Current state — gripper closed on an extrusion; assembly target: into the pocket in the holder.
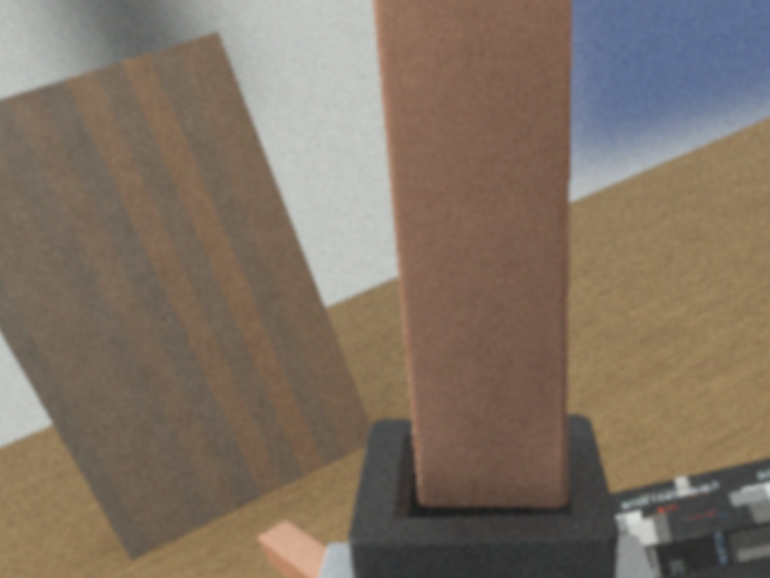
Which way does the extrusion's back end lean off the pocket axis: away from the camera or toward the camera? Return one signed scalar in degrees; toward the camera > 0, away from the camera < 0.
0
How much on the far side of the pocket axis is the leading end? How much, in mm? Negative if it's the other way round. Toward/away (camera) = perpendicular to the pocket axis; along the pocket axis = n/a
0.0
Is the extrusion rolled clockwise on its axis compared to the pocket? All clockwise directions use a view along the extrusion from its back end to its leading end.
yes
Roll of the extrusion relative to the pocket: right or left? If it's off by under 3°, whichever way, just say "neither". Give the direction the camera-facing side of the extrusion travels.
left
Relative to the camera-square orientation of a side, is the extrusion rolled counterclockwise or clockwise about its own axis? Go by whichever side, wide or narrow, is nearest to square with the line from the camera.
clockwise
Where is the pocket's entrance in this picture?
(481, 470)
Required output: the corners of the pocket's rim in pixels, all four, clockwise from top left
(414, 438), (547, 435), (559, 507), (406, 511)
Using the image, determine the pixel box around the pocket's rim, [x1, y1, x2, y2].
[406, 435, 559, 511]
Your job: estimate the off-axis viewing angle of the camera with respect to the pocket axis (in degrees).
60°
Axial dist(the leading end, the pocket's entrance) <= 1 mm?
yes
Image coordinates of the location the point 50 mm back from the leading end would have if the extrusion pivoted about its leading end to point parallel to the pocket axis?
(490, 87)
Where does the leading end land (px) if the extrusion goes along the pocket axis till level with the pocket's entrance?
(496, 470)
